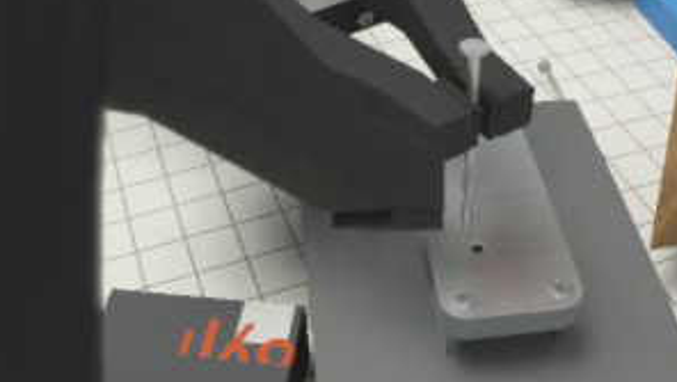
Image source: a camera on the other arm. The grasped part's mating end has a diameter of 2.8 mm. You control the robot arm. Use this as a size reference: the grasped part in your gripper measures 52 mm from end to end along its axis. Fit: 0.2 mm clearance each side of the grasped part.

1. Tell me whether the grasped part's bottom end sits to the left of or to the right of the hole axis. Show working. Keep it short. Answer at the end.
Tip at (466, 239), hole at (477, 247)
Gap along the axis ≈ 5.2 mm
Pushed straight in, it lands at (465, 254)
Its miss has a component of 11.5 px to the left
Scale that way ≈ 4.09 px/mm
Offset = 11.5 / 4.09 = 2.8 mm
So: left
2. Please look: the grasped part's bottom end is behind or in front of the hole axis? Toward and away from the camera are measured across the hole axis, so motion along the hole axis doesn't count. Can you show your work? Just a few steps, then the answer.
Tip at (466, 239), hole at (477, 247)
Gap along the axis ≈ 5.2 mm
Pushed straight in, it lands at (465, 254)
Its miss has a component of 8.3 px toward the viewer
Scale that way ≈ 2.94 px/mm
Offset = 8.3 / 2.94 = 2.8 mm
So: in front
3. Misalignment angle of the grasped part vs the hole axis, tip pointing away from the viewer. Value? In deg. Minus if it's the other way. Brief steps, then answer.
Tip at (466, 239)
50 mm back along its center line: (474, 53)
If it were straight, that would be at (482, 64)
The difference has a component of 11.2 px away from the viewer
At about 2.69 px/mm, that's 11.2 / 2.69 = 4.2 mm
Its back end leans asin(4.2 / 50) = 5° that way, so its tip points toward the viewer
So: -5
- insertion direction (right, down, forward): [-0.02, 0.67, 0.74]
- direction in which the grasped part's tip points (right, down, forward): [0.01, 0.74, 0.68]
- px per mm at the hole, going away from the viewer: 2.9
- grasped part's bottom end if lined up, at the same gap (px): (479, 232)
